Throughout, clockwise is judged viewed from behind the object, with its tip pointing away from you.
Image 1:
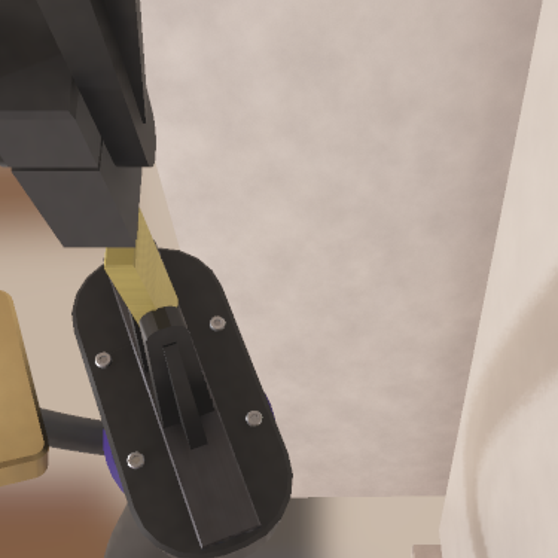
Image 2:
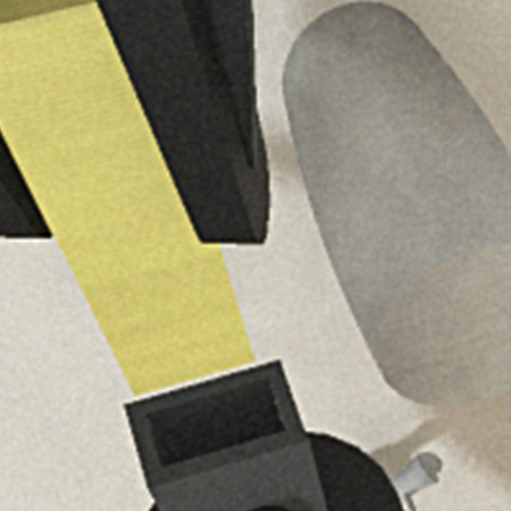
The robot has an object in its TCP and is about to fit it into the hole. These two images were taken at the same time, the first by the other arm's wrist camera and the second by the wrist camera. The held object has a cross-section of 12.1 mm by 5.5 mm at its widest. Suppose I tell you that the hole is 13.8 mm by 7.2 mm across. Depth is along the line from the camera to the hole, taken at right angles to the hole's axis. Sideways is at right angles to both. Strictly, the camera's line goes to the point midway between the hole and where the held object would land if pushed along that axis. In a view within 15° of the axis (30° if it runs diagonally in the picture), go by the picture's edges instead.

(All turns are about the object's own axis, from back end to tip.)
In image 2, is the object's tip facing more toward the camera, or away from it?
Away

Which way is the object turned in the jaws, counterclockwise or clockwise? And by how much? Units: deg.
Counterclockwise, 21°

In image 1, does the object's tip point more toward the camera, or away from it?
Toward
